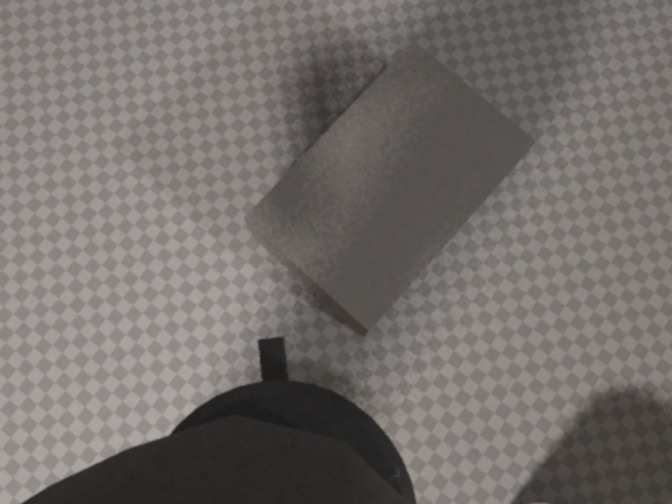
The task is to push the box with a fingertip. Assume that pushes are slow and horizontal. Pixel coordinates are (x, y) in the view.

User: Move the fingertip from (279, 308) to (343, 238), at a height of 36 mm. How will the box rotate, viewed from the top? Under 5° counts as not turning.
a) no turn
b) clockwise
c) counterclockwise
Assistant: a
